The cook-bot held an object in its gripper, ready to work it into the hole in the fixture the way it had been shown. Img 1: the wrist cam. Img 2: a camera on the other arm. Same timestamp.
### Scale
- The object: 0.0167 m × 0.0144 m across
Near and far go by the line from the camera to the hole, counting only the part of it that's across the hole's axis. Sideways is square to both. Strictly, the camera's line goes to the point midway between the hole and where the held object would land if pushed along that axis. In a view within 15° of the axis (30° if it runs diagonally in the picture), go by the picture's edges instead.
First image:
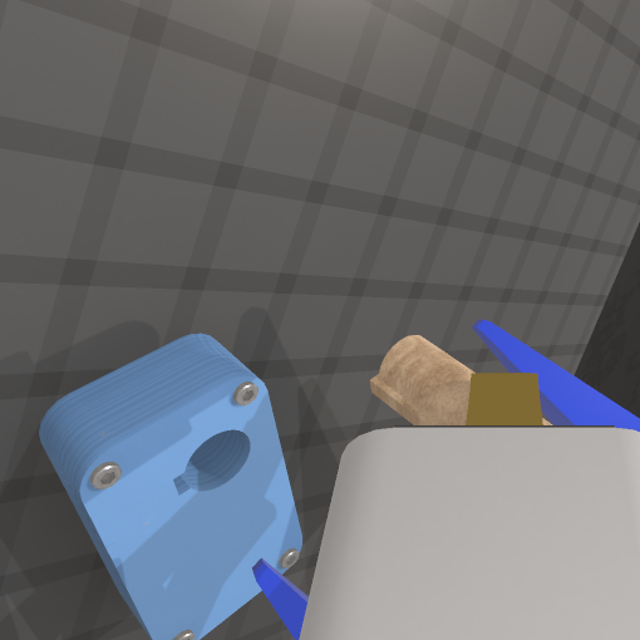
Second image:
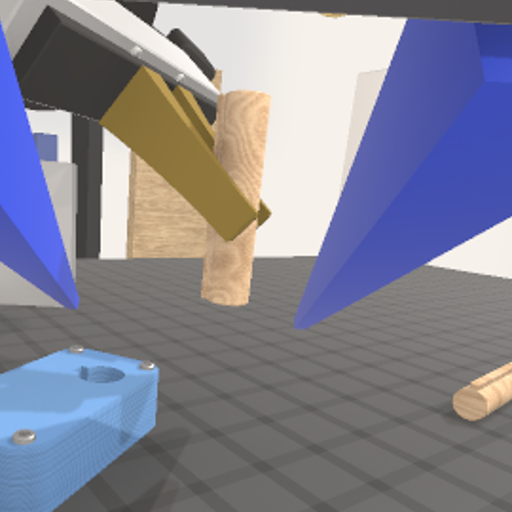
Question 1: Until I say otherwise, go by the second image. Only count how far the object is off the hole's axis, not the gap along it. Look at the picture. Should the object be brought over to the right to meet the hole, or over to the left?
left
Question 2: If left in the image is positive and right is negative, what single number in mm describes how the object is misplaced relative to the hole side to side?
-42.7 mm
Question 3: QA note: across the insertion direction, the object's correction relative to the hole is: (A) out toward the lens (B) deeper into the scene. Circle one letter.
A
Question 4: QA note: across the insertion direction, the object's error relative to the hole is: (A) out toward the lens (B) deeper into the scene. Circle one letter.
B
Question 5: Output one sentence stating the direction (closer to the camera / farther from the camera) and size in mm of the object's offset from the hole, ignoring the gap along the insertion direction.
The object is 7.6 mm farther from the camera.
